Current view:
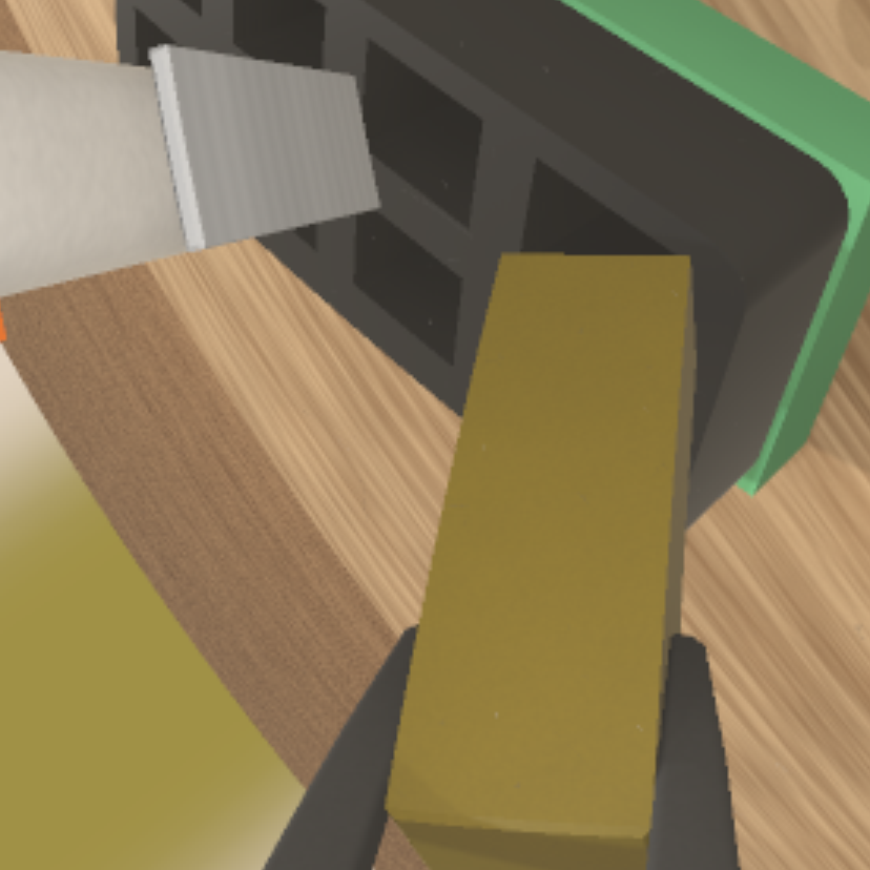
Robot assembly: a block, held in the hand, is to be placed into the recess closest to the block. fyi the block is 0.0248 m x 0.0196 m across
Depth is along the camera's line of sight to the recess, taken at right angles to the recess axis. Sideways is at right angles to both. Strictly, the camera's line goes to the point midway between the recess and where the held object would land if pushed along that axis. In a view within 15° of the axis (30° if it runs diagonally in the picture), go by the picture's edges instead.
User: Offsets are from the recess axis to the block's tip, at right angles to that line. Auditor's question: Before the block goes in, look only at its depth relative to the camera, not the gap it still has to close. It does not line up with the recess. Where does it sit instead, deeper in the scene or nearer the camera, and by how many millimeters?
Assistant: Nearer the camera, 10 mm
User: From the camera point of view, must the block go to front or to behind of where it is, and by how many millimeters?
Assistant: To behind, 10 mm
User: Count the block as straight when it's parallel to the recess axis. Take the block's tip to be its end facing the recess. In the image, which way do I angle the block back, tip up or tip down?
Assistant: Tip down
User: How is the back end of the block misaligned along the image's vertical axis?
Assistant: Tilted down
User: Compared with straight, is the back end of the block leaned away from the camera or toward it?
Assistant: Toward the camera
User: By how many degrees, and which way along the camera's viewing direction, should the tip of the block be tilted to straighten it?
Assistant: 17° toward the camera
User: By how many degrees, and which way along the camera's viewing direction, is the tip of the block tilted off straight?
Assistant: 17° away from the camera
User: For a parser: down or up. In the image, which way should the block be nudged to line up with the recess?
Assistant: up
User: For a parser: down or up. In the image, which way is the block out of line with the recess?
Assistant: down
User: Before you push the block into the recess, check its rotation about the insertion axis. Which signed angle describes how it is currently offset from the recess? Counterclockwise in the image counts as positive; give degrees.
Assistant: +14°
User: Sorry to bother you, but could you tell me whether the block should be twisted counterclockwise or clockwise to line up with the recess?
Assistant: Clockwise
